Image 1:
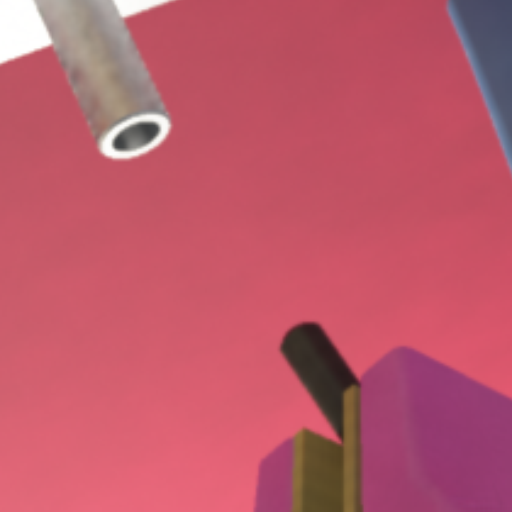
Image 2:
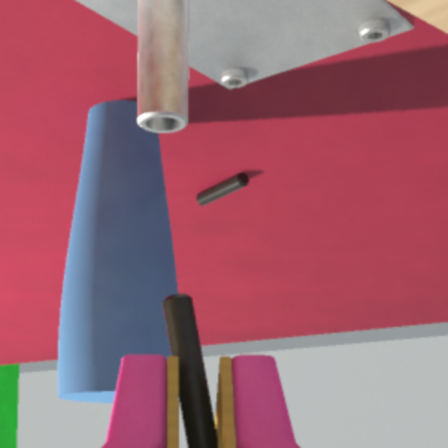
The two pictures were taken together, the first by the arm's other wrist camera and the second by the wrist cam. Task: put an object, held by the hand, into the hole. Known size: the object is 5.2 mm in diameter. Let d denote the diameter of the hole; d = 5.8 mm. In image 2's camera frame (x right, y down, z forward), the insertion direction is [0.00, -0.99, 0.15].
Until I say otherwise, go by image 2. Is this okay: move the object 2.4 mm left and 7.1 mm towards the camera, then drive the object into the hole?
Not yet. Swing the object's tail end 10.2° left, pivoting on its tip. Then make that move, and guide it straight in.
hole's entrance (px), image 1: (136, 136)
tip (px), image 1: (296, 333)
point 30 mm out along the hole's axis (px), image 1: (245, 371)
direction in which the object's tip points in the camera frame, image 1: [-0.52, -0.75, 0.41]
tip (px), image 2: (176, 296)
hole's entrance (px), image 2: (162, 124)
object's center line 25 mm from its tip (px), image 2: (203, 444)
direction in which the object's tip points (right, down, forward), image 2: [-0.17, -0.97, 0.15]
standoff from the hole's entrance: 27.3 mm
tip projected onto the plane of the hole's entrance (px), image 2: (176, 140)
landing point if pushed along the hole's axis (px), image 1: (197, 126)

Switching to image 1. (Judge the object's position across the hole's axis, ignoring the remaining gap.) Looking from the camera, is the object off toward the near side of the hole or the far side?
Far side
